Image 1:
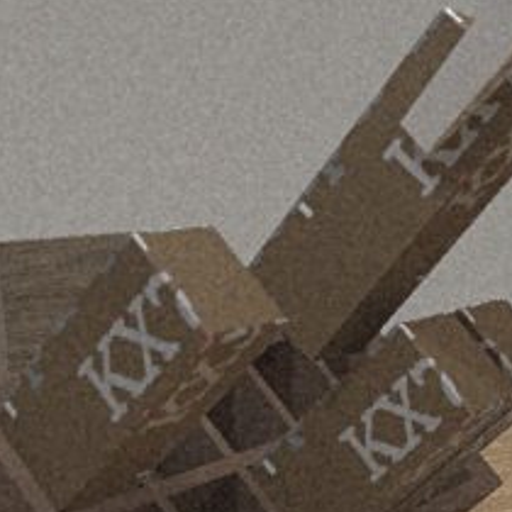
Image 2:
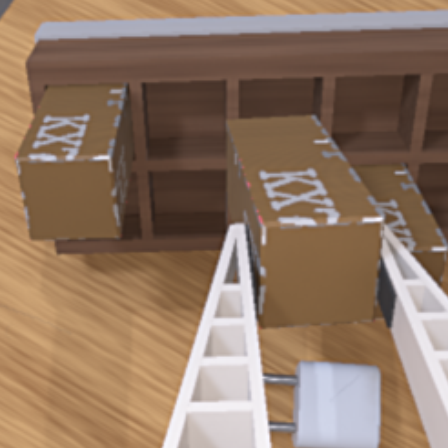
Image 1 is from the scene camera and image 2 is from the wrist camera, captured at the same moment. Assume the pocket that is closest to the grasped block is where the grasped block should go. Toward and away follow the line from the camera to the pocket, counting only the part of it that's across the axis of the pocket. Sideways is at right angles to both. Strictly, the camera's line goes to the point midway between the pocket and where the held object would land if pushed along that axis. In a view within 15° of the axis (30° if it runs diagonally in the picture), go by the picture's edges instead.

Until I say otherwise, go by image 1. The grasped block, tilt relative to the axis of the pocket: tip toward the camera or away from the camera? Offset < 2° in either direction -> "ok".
Toward

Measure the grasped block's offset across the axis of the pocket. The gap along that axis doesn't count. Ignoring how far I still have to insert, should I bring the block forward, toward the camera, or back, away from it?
I should bring it back.

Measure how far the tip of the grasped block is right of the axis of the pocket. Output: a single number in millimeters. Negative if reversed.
-2.2

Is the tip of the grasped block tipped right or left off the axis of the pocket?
Right
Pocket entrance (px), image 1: [233, 401]
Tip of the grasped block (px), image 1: [298, 320]
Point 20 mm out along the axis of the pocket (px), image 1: [278, 353]
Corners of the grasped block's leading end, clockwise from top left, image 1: [237, 287], [289, 283], [356, 352], [307, 361]
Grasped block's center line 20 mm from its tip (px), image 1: [346, 260]
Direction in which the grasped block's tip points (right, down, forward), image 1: [-0.53, 0.67, 0.53]
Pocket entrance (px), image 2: [279, 118]
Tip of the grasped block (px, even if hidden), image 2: [269, 159]
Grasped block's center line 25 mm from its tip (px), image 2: [282, 188]
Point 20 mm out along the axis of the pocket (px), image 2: [285, 141]
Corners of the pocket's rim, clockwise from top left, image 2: [238, 79], [323, 76], [318, 155], [238, 158]
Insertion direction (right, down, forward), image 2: [-0.01, -0.57, 0.82]
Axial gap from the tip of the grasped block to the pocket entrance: 34.0 mm
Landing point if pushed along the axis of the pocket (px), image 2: [261, 118]
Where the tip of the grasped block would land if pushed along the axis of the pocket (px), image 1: [219, 404]

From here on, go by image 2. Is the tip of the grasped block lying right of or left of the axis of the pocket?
Left
